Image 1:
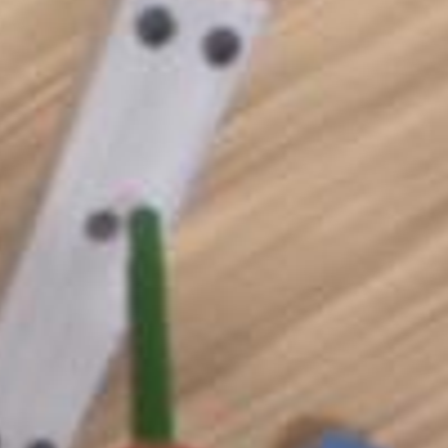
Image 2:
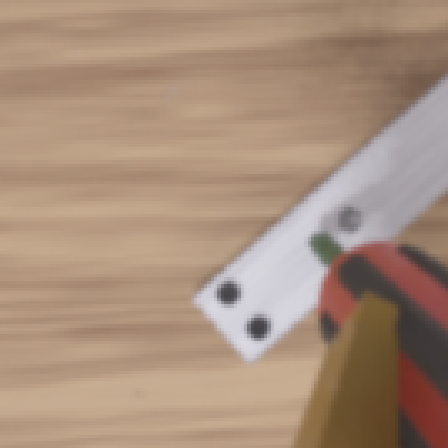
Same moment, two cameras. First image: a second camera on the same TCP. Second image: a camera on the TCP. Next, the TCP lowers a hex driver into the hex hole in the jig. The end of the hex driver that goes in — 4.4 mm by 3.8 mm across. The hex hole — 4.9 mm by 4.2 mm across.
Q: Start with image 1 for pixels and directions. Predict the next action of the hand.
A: Swing the hex driver's rear end 9° to the right and 9° away from the viewer, pivoting on its tip. Roll it 22° clockwise, as seen from its rear end. Move the hex driver 4.7 mm to the left and 5.1 mm away from the viewer. Then slide it straight in.
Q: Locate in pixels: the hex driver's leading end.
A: (143, 220)
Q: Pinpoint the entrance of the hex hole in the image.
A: (102, 227)
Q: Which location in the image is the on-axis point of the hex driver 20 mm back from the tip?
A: (147, 317)
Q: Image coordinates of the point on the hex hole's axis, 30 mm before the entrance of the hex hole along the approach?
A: (159, 393)
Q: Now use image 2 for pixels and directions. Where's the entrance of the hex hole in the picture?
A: (349, 219)
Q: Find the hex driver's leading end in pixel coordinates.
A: (319, 242)
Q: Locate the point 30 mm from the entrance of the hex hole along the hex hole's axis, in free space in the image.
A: (357, 209)
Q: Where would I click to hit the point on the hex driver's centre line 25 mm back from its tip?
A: (343, 266)
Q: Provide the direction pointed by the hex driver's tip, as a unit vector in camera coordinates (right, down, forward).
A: [-0.23, -0.07, 0.97]
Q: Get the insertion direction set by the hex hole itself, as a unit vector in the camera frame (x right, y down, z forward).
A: [-0.11, 0.12, 0.99]
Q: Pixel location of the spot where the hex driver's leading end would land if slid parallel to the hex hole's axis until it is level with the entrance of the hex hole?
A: (319, 244)
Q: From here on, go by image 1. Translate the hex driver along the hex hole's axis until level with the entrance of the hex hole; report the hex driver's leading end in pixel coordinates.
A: (127, 176)
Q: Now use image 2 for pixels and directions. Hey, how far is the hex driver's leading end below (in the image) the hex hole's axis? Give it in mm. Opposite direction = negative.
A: 4.4
